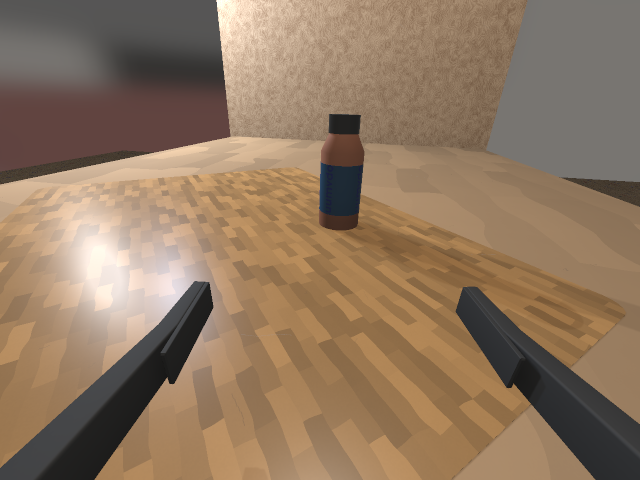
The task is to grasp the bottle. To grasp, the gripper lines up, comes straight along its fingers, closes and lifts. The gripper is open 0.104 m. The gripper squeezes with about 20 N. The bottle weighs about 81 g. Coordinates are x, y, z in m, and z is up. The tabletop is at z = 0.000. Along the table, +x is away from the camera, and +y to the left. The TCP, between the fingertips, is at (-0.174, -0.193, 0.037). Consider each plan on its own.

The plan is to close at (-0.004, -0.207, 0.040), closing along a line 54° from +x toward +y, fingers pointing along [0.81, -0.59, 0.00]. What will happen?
It's held firmly, and lifts cleanly.

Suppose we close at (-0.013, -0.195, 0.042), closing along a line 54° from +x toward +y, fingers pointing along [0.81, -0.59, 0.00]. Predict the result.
It slips out as the fingers close.

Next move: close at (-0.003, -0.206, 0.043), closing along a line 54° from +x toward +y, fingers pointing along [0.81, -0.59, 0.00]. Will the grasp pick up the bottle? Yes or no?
Yes

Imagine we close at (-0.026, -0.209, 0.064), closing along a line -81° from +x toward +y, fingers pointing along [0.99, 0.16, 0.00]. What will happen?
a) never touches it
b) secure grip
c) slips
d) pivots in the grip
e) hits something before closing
a

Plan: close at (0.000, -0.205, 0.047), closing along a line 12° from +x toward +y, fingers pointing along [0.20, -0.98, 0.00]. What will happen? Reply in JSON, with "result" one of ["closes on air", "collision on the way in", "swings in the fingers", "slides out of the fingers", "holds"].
{"result": "holds"}

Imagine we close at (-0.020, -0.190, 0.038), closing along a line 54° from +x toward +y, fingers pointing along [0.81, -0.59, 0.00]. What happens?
The fingers miss it, and close on air.

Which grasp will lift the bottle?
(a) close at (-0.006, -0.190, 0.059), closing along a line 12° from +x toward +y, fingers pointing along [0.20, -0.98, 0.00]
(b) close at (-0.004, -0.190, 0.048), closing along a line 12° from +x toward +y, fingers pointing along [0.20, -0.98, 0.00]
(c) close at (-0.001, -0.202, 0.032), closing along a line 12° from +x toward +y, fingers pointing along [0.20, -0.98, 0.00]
(c)

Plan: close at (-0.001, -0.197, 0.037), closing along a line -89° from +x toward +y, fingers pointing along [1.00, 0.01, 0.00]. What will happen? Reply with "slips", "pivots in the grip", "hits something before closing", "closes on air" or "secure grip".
secure grip

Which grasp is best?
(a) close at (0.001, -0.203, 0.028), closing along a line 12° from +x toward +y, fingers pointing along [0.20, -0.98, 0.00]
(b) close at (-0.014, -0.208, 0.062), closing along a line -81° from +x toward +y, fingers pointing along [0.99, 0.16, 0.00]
(a)
